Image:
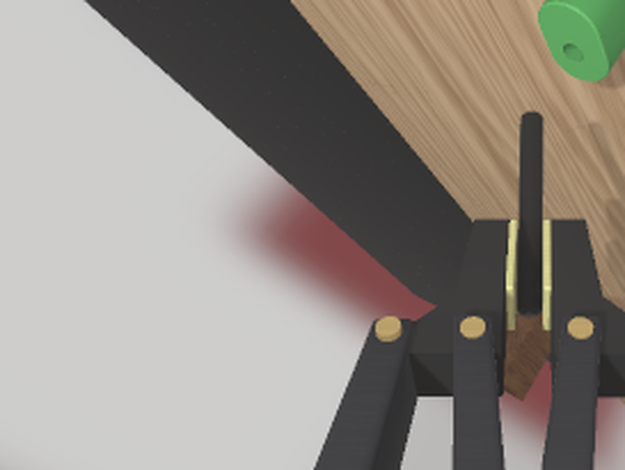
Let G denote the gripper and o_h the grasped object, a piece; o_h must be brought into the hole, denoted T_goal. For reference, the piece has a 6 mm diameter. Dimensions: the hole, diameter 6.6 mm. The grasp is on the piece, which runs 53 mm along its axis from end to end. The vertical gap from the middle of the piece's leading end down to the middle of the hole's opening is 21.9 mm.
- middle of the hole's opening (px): (573, 53)
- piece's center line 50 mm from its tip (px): (529, 304)
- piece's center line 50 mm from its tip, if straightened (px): (419, 273)
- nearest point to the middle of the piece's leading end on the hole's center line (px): (532, 111)
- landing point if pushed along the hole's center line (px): (572, 56)
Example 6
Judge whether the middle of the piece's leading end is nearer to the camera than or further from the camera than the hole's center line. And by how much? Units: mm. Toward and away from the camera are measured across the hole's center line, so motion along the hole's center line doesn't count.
further, 2 mm
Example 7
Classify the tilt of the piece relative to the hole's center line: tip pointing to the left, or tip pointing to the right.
left
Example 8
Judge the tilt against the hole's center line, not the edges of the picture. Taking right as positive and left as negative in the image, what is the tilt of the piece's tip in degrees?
-29°
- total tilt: 30°
